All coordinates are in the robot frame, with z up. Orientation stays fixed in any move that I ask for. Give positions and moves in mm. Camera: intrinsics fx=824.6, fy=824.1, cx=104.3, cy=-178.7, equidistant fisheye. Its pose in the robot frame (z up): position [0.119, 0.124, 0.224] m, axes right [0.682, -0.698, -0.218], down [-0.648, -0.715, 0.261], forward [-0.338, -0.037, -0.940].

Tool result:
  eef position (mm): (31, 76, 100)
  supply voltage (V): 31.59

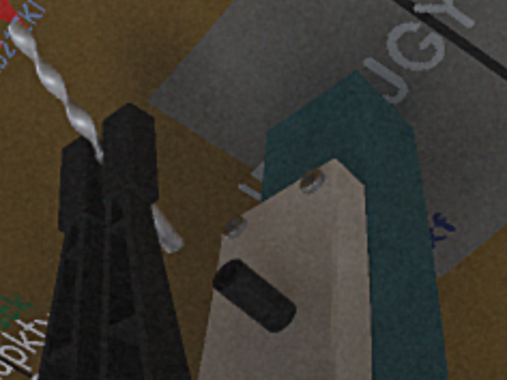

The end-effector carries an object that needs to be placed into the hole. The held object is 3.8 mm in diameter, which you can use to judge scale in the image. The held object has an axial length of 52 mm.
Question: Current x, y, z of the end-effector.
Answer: (31, 76, 100)
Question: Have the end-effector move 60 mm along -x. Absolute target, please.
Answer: (-29, 76, 100)
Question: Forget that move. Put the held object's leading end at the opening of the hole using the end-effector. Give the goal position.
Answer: (34, 65, 100)
